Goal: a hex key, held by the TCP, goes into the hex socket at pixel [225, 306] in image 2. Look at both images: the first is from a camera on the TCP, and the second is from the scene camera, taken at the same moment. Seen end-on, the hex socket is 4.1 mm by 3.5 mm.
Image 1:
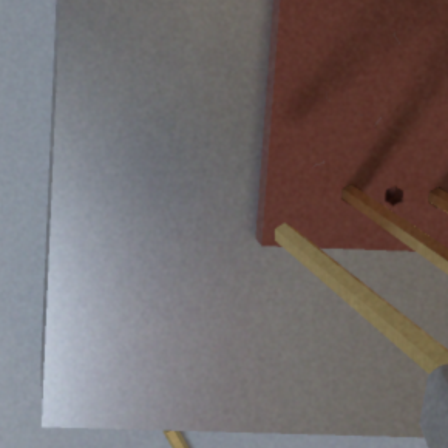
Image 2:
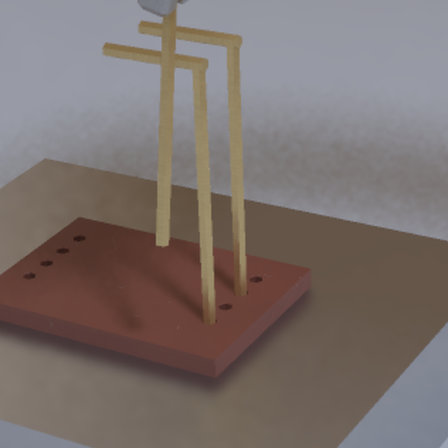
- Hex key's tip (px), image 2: [162, 244]
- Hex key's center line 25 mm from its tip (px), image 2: [165, 150]
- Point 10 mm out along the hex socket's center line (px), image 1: [413, 207]
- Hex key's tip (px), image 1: [283, 233]
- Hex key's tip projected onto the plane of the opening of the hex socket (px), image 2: [168, 358]

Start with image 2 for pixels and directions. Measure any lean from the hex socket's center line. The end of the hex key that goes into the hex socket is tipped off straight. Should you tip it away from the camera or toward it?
away

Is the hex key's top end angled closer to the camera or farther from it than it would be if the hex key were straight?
It's angled farther from the camera.
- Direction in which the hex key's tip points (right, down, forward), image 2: [-0.01, 0.90, 0.43]
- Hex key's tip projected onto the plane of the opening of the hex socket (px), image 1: [242, 190]
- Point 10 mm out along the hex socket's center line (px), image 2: [224, 274]

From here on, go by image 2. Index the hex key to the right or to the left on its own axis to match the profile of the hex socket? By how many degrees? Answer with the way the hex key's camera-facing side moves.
3.4 degrees left

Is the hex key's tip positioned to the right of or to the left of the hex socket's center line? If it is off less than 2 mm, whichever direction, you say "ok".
Left

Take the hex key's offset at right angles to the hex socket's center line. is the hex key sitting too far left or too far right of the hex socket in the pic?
too far left

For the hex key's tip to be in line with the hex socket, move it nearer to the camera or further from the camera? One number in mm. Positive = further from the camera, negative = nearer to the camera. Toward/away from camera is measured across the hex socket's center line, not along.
26.0

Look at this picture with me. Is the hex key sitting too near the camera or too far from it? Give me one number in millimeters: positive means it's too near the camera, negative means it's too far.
+26.0 mm

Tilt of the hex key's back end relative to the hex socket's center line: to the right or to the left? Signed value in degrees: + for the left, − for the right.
-4.6
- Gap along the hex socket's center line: 33.4 mm
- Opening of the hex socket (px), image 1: [394, 195]
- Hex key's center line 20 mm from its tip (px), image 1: [331, 273]
